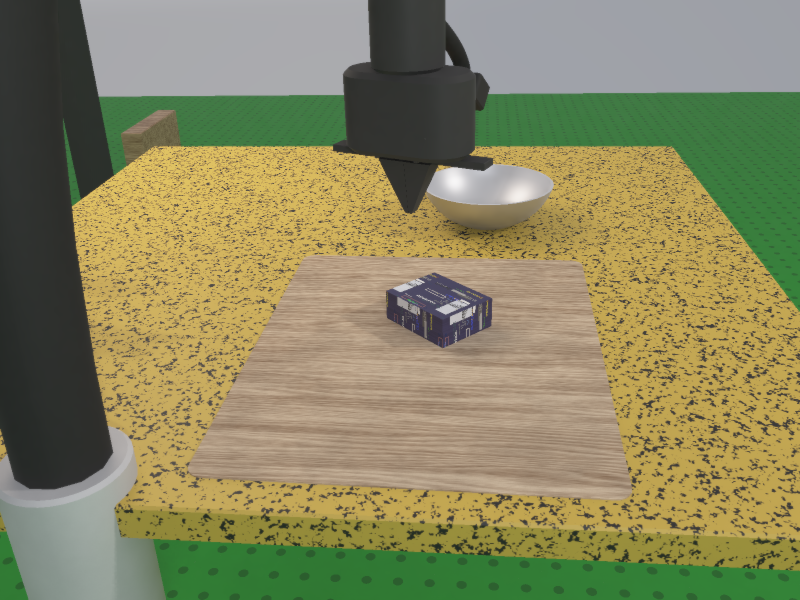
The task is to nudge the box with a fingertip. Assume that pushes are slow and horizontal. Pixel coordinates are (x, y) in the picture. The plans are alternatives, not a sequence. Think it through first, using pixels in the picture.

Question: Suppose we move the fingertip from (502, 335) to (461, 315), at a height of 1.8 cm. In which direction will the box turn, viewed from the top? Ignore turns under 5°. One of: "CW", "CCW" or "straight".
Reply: Center of mass: (438, 308)
The line of the push goes through the center of mass.
That leaves almost no lever to turn it.
Answer: straight

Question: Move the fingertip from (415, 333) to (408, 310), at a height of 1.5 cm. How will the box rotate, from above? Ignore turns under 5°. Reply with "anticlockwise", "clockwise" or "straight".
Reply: Center of mass: (438, 308)
Looking along the push, its line passes 2.8 cm left of the center of mass.
Pushing on the left turns it clockwise.
Answer: clockwise

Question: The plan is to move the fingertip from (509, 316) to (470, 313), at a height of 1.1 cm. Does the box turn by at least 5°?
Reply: Center of mass: (438, 308)
The line of the push goes through the center of mass.
That leaves almost no lever to turn it.
Answer: No
